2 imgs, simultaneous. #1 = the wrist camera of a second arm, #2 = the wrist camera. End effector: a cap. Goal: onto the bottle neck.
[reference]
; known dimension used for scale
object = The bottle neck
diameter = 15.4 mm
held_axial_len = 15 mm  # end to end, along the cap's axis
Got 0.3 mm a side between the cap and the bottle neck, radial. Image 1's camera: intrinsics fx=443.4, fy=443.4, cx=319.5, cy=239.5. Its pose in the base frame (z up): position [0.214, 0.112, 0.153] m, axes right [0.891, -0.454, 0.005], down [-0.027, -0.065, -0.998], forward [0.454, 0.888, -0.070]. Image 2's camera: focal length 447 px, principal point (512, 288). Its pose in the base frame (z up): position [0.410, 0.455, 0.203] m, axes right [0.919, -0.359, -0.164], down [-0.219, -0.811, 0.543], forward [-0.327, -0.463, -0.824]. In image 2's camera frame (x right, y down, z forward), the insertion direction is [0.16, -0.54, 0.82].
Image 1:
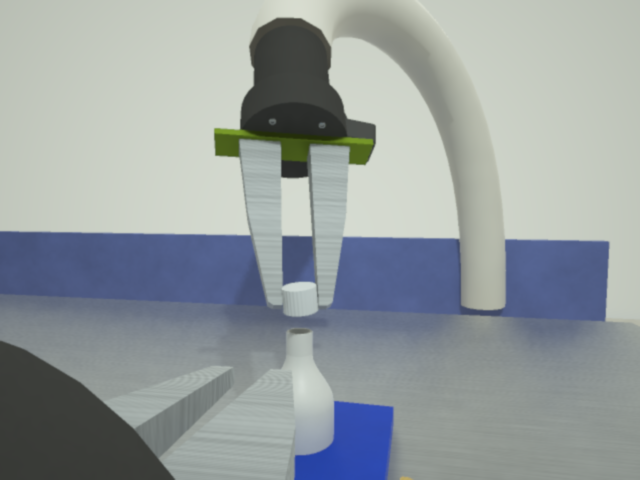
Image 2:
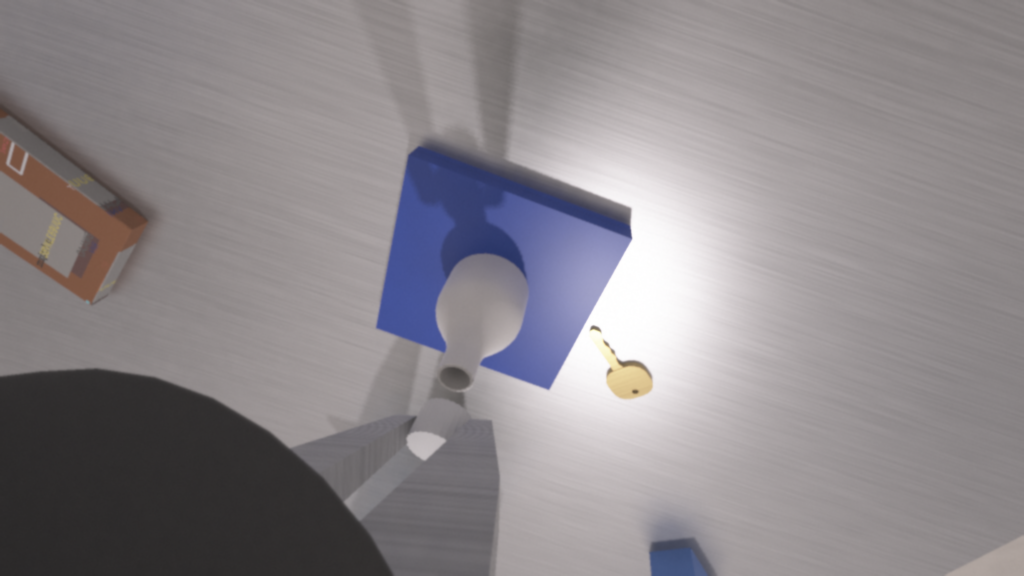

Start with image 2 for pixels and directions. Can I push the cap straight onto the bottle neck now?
Not yet. Tilt the cap's back end 4 deg right and 6 deg closer to the camera, pivoting on its leading end. Move the cap 2.4 mm left and 5.5 mm closer to the camera. Then slide it straight on.
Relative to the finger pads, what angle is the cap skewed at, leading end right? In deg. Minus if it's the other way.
8
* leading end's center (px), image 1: (301, 310)
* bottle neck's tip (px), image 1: (299, 331)
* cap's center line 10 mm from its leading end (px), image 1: (299, 294)
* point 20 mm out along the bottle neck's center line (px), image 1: (299, 298)
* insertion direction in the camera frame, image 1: [-0.01, 1.00, 0.07]
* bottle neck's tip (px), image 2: (454, 378)
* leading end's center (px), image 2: (447, 415)
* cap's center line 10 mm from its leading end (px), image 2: (437, 438)
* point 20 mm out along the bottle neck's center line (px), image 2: (439, 417)
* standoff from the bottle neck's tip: 13.7 mm
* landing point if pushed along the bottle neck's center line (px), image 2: (457, 389)
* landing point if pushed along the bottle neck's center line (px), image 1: (300, 333)
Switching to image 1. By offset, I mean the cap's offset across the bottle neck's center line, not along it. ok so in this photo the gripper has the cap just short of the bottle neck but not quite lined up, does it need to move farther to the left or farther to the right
farther to the left
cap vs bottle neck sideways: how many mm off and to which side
0.9 mm, right
